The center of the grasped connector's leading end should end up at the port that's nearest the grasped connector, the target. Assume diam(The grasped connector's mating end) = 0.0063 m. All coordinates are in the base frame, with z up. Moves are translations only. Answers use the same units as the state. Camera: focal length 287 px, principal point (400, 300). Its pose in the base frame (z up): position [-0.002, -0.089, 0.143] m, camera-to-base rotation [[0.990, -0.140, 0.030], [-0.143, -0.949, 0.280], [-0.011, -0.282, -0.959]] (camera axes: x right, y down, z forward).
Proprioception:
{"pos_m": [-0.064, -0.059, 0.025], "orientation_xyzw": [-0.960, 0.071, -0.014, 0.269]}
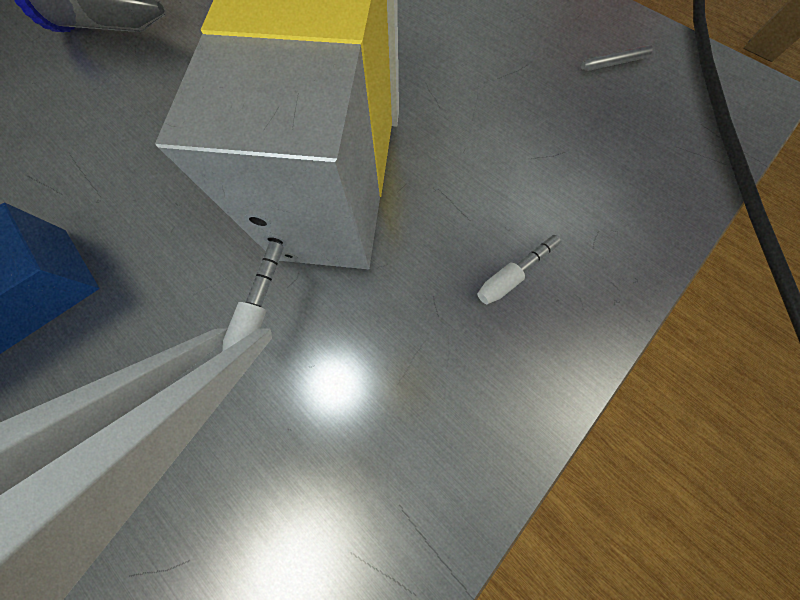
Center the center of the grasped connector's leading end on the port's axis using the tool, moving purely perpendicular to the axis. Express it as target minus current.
[-0.001, 0.000, 0.000]
